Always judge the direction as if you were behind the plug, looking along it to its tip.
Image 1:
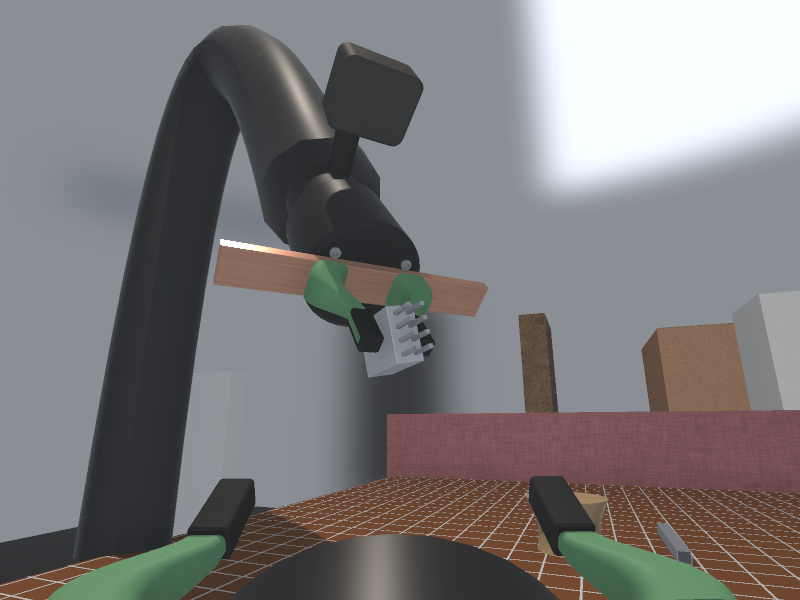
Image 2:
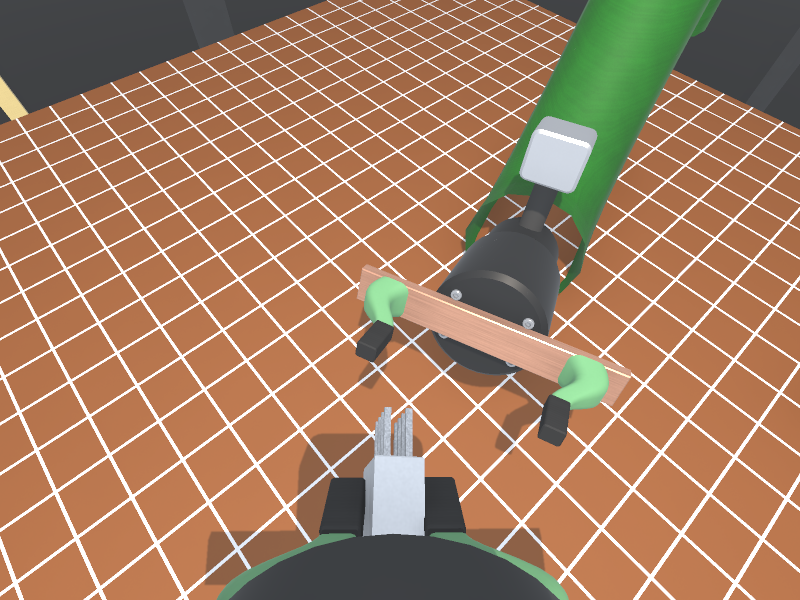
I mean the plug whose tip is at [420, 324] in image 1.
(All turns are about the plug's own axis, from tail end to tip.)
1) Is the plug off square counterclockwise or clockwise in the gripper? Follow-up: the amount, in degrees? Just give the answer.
Clockwise, 10°
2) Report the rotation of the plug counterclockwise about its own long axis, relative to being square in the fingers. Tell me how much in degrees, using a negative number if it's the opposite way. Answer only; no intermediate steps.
-10
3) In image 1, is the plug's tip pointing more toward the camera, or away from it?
Toward
